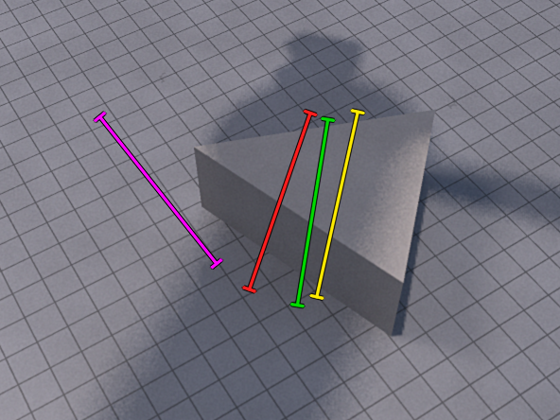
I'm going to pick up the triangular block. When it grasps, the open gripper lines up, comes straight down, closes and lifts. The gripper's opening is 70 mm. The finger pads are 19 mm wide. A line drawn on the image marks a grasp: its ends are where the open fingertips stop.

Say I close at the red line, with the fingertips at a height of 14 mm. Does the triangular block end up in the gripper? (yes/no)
yes
